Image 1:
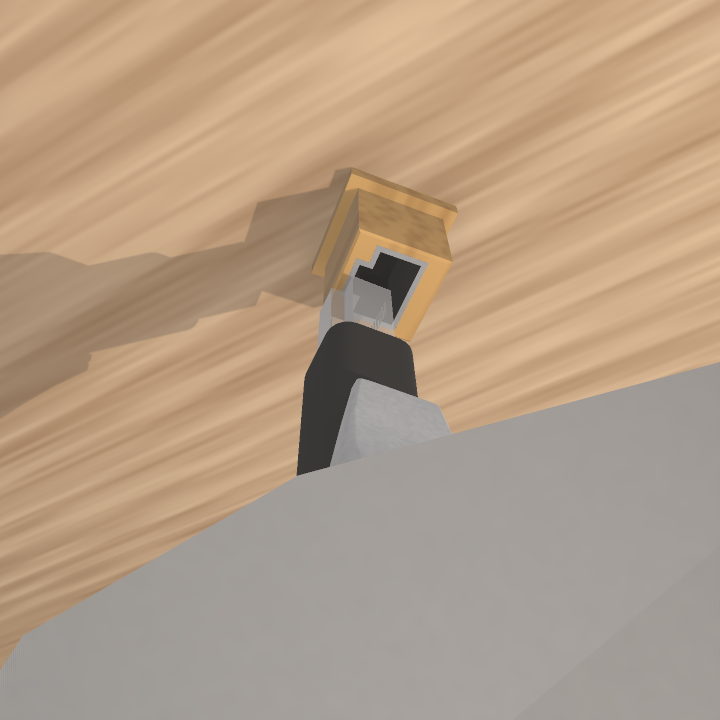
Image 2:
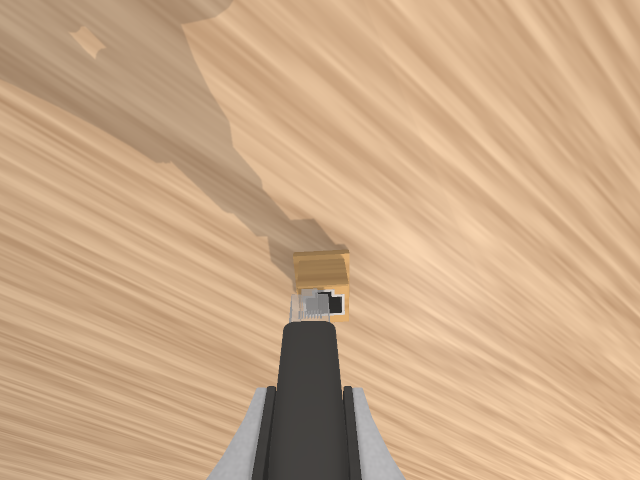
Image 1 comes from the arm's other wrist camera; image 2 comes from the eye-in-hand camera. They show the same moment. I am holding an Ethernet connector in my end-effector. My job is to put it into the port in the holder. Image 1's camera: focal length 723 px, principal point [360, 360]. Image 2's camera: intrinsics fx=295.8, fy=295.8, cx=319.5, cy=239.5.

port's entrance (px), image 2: [323, 305]
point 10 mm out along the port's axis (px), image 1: [388, 323]

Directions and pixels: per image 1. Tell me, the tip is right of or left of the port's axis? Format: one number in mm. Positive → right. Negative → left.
-4.9

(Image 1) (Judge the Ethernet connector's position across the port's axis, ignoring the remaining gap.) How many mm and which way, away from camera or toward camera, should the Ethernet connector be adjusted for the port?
2.7 mm toward the camera.

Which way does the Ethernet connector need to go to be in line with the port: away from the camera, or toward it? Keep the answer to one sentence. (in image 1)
It needs to go toward the camera.
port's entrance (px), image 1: [386, 289]
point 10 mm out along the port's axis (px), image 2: [325, 327]
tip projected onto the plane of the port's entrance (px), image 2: [309, 298]
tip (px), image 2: [309, 301]
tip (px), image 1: [357, 310]
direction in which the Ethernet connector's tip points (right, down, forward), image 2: [-0.03, -0.48, 0.88]
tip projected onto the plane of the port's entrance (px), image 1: [356, 304]
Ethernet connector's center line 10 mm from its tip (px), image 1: [357, 346]
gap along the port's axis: 1.8 mm
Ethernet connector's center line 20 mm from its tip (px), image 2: [309, 352]

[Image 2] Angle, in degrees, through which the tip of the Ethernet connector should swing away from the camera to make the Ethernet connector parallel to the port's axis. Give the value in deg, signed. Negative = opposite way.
0
